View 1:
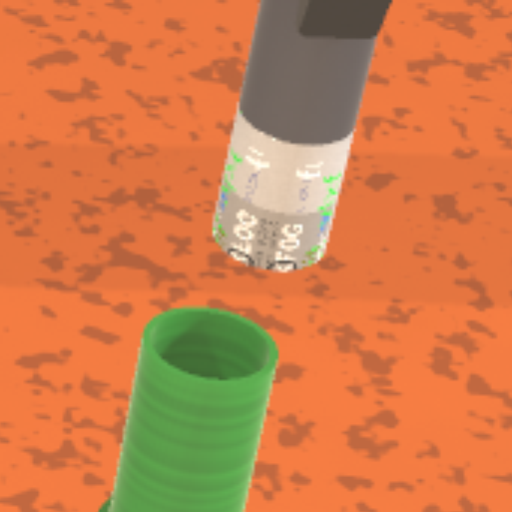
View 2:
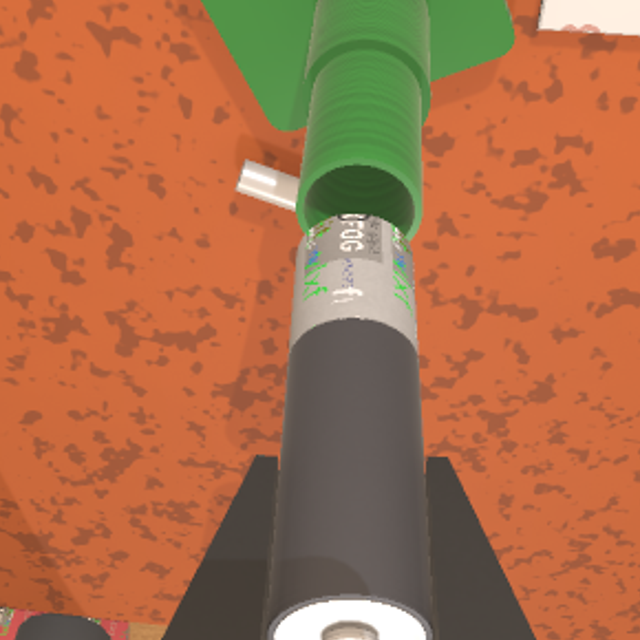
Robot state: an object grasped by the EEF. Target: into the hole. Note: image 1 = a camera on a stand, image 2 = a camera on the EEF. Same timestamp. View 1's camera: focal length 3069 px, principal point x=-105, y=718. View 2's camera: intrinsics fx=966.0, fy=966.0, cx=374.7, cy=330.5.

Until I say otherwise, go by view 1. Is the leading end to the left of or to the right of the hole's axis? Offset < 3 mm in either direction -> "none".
right
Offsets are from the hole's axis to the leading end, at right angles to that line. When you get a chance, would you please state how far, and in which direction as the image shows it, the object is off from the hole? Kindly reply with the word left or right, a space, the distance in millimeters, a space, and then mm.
right 5.7 mm
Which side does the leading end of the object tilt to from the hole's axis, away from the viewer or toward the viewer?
away
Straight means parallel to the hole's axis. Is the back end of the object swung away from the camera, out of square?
No
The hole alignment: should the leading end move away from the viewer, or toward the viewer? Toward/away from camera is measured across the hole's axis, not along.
toward
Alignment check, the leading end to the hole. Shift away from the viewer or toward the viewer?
toward
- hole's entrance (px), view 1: x=210, y=344
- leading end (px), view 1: x=268, y=239
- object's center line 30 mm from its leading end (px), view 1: x=305, y=75
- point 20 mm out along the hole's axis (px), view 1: x=231, y=240
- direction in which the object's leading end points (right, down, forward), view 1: [-0.11, 0.73, 0.67]
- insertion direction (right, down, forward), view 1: [-0.10, 0.75, 0.65]
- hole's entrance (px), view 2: x=359, y=211
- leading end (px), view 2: x=354, y=258
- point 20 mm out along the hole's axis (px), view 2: x=354, y=286
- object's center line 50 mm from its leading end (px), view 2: x=351, y=524
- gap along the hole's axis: 20.3 mm
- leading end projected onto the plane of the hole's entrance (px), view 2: x=359, y=183
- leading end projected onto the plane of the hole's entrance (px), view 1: x=245, y=345
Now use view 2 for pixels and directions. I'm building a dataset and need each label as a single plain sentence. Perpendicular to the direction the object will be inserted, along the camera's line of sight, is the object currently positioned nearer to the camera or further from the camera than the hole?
It is positioned nearer to the camera.
